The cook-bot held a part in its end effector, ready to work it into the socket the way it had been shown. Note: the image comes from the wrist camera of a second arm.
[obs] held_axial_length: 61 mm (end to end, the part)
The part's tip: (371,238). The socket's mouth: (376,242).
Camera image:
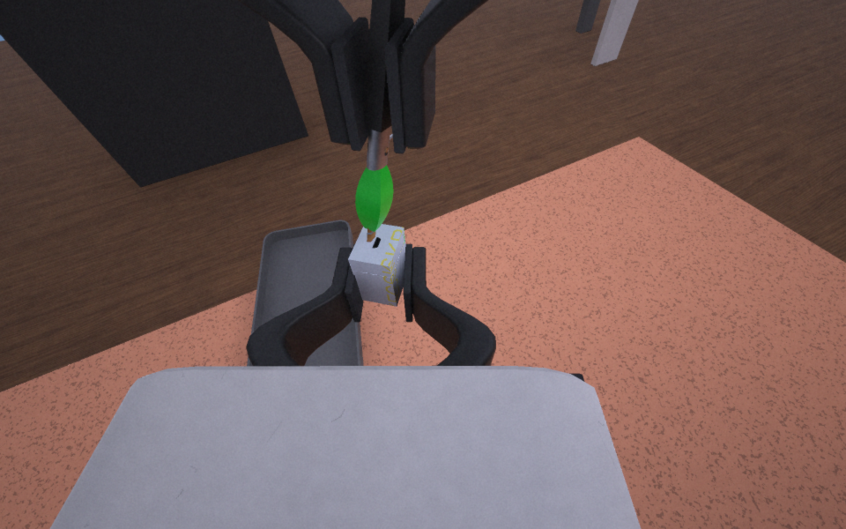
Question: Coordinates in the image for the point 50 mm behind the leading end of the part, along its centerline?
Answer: (385,54)

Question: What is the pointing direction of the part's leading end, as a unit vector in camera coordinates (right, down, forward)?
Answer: [-0.16, 0.71, 0.68]

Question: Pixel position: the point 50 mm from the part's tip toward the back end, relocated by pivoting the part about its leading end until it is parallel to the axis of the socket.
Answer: (331,65)

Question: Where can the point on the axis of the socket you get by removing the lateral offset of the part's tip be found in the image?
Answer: (376,239)

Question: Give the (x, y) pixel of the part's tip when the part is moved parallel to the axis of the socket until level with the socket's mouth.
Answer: (372,242)

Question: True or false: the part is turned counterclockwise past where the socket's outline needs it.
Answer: False

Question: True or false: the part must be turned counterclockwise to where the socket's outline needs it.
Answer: True

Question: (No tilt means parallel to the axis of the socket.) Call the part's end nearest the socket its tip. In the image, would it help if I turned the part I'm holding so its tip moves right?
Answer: Yes

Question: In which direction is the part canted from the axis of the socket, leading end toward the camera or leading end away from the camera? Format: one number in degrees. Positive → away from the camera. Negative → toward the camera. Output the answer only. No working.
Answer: -6.6

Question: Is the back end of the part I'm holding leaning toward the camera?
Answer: No.
